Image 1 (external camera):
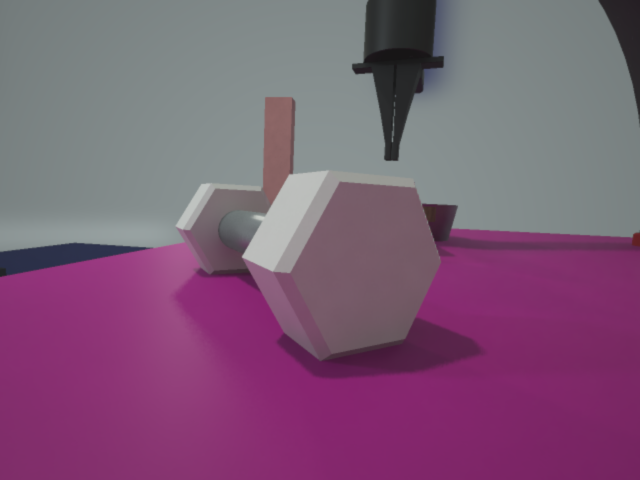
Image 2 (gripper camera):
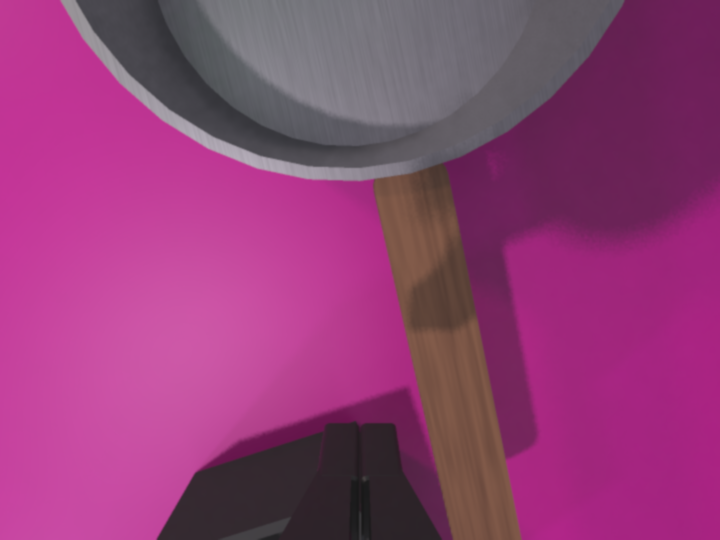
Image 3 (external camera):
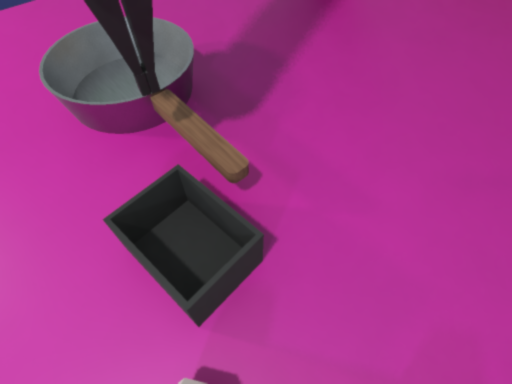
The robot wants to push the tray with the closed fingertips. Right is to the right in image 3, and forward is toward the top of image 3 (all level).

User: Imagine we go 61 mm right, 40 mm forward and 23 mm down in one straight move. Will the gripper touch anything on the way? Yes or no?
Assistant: No
